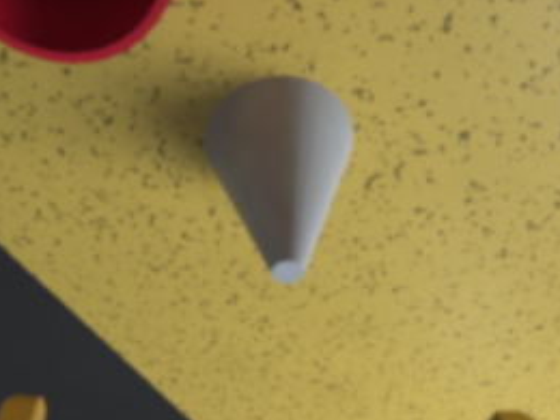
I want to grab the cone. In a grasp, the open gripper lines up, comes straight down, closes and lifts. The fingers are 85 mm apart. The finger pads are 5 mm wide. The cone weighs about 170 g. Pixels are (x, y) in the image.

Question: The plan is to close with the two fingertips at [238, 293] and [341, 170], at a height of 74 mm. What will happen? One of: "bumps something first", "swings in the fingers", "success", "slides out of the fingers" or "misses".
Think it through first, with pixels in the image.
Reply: Way in: clear.
The fingers overlap it by 21 mm from their tips.
Width at the pads: 28 mm
Once gripped, the pads press on it about 20° from head-on.
Weight: about 170 g
Center of mass: [280, 176], 1 mm horizontally from the middle of where it's gripped
The pads can hold that.
Answer: success
